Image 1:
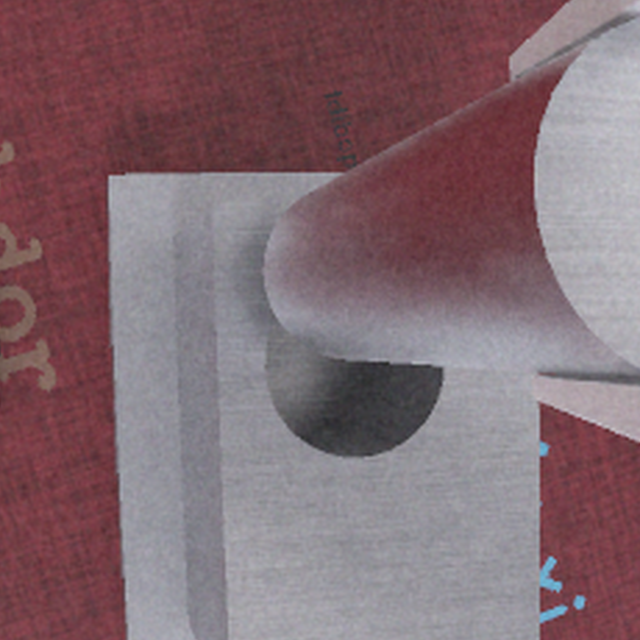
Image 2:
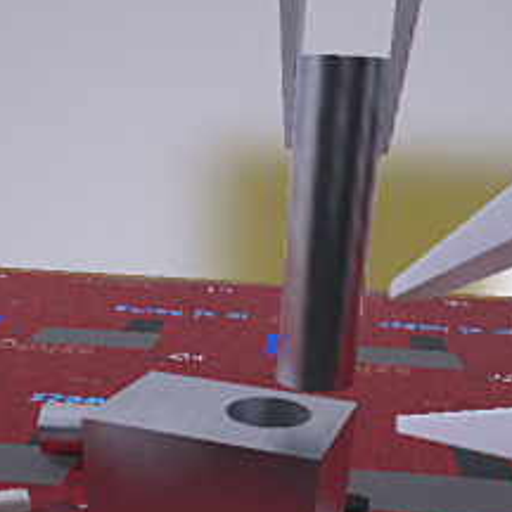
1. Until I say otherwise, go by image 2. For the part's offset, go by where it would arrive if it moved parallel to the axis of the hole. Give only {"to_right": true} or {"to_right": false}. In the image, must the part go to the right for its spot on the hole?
{"to_right": false}
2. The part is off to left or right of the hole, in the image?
Right
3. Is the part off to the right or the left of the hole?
It's off to the right.
